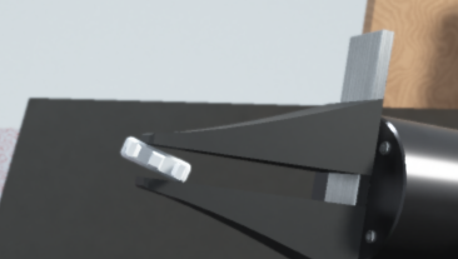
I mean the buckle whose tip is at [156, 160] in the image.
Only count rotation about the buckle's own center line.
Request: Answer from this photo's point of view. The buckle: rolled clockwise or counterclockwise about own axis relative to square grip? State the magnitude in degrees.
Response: 17° clockwise

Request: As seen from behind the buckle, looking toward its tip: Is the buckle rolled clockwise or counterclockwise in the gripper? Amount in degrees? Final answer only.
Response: 17° counterclockwise

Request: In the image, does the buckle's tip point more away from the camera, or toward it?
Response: Toward
